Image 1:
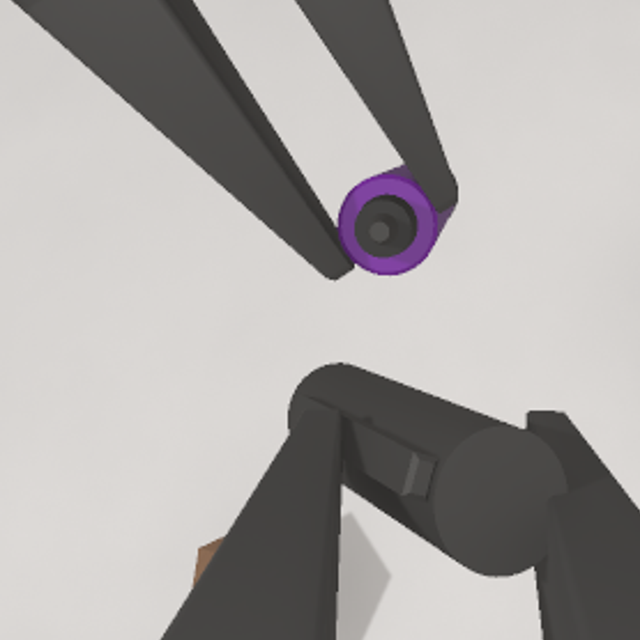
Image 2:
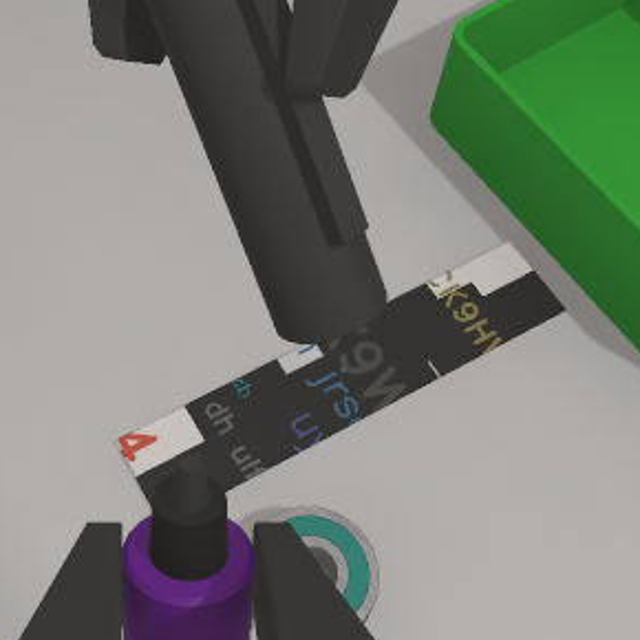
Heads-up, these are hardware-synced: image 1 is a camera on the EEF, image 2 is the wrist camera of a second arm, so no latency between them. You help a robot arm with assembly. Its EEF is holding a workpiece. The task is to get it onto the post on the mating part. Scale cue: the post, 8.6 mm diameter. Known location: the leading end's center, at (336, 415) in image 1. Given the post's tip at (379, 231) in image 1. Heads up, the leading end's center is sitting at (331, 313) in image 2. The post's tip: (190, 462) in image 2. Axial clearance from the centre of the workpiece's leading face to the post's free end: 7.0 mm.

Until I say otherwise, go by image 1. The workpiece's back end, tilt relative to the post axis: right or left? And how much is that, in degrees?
Right, 23°
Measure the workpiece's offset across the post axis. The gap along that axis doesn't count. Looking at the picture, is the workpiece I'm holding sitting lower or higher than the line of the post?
lower
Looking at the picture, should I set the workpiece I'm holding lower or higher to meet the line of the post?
higher
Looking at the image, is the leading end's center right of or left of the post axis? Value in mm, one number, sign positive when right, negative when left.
-4.8
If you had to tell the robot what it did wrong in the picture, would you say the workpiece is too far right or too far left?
I'd say it's too far left.
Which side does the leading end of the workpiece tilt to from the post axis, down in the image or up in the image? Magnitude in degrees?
Down, 3°
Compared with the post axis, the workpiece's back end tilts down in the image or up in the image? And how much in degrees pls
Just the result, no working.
Up, 3°
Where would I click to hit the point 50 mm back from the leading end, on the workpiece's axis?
(498, 498)
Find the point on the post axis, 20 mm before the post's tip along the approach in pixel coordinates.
(364, 244)
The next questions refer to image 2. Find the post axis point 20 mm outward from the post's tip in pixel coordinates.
(194, 299)
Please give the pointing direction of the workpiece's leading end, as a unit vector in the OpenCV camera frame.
[0.36, 0.89, 0.27]
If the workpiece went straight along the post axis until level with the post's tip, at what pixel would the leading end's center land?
(327, 364)
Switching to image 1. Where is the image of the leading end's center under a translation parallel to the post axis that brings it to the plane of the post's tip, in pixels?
(343, 404)
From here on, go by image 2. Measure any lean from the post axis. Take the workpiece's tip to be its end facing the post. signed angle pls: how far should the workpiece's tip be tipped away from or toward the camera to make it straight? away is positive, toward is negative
+8°
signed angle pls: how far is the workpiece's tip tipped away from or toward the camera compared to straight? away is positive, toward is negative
-8°
